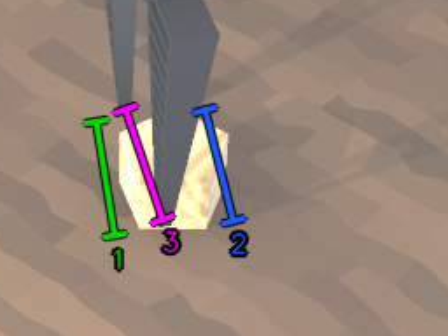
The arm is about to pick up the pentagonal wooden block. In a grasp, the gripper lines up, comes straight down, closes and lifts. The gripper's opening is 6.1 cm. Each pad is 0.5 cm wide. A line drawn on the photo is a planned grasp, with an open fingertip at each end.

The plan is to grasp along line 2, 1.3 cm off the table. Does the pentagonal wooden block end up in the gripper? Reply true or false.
false
